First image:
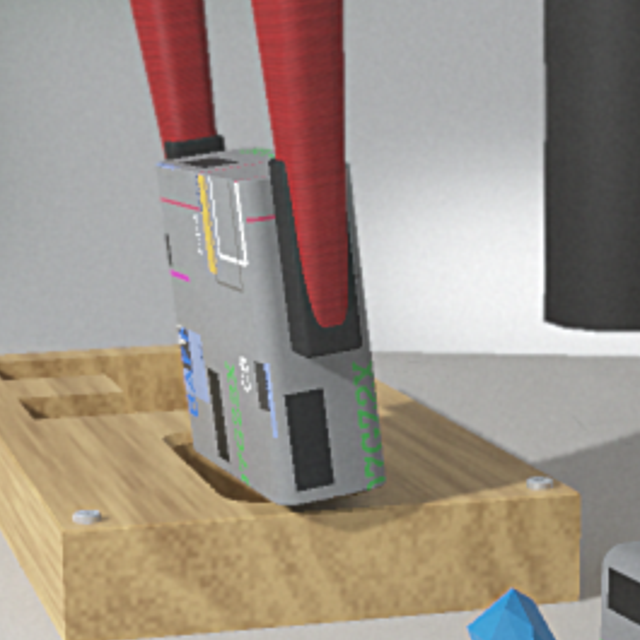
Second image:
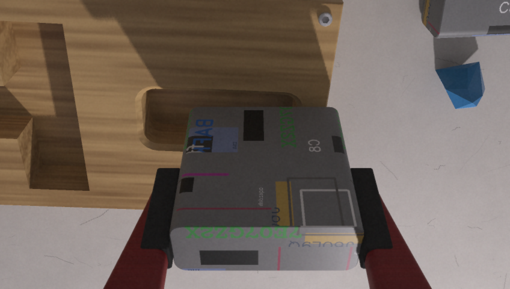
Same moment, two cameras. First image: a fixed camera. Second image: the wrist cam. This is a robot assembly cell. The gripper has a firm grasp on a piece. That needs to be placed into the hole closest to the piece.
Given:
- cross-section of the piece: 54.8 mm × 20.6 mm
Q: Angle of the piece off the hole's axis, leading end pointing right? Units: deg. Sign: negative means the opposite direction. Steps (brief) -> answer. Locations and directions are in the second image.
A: Leading end at (263,128)
50 mm back along its center line: (265,232)
If it were straight, that would be at (268,219)
The difference has a component of 2.1 px left
At about 3.37 px/mm, that's 2.1 / 3.37 = 0.6 mm
Its rear end leans asin(0.6 / 50) = 1° that way, so its leading end points right
Answer: 1

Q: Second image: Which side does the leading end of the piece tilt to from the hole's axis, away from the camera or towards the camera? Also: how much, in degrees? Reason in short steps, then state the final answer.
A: Leading end at (263,128)
50 mm back along its center line: (265,232)
If it were straight, that would be at (268,219)
The difference has a component of 14.2 px away from the camera
At about 2.5 px/mm, that's 14.2 / 2.5 = 5.7 mm
Its rear end leans asin(5.7 / 50) = 7° that way, so its leading end points towards the camera
Answer: Towards, 7 deg

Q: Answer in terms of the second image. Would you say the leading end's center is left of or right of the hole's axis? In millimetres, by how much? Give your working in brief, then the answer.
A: Leading end at (263,128), hole at (219,122)
Gap along the axis ≈ 3.0 mm
Pushed straight in, it lands at (263,124)
Its miss has a component of 44.2 px right
Scale that way ≈ 2.63 px/mm
Offset = 44.2 / 2.63 = 16.8 mm
Answer: Right, 16.8 mm

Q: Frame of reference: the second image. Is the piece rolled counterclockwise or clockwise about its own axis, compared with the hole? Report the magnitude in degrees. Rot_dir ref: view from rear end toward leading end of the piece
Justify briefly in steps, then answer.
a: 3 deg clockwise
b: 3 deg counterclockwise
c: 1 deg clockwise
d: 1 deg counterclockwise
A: Across its leading end, its midline runs from (190,128) to (336,128)
Matched to the hole, that would run from (190,125) to (335,132)
So it's rolled about 3° counterclockwise
Answer: b
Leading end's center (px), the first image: (285,465)
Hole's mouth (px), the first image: (261,461)
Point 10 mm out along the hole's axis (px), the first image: (260,411)
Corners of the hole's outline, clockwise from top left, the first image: (166,435), (281,427), (369,492), (238,501)
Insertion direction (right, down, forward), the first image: [0.02, 0.98, 0.20]
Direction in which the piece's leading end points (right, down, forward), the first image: [0.14, 0.97, 0.21]
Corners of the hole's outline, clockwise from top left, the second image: (139,90), (299,97), (292,151), (143,145)
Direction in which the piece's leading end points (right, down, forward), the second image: [0.00, -0.65, 0.76]
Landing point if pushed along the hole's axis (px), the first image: (285,481)

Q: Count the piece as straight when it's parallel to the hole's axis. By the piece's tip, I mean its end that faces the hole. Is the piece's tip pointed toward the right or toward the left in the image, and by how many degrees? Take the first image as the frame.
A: Toward the right, 6°

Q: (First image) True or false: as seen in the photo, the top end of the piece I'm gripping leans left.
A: True
